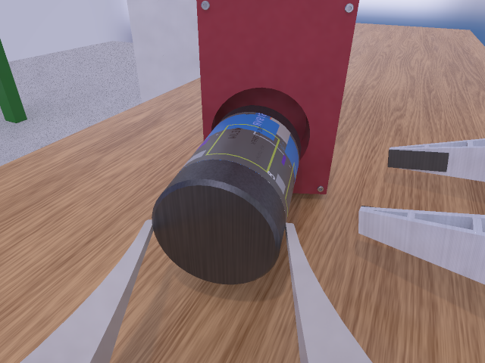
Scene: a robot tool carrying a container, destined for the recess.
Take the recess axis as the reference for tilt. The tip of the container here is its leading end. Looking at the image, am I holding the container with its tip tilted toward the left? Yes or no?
No
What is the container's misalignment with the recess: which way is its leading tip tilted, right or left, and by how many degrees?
Right, 11 degrees
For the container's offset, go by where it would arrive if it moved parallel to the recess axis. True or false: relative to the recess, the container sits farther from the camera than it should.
True
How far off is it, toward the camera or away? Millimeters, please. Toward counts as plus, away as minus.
-5.1 mm
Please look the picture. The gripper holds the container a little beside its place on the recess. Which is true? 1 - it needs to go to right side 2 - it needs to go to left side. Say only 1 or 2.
1
